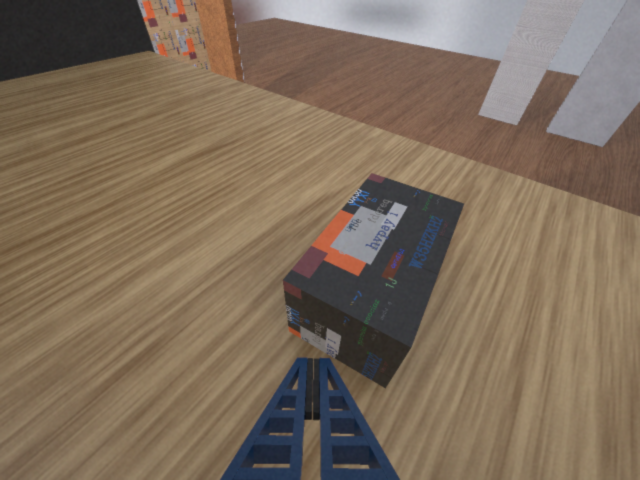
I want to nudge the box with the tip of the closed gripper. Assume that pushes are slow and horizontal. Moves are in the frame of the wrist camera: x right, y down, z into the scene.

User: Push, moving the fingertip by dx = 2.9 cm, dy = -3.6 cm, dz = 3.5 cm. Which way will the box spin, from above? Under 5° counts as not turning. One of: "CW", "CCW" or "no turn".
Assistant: no turn

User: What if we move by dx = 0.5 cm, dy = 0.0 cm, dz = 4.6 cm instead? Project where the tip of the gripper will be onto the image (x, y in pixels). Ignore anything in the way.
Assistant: (322, 328)

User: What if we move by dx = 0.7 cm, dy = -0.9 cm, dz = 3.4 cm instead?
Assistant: (326, 319)
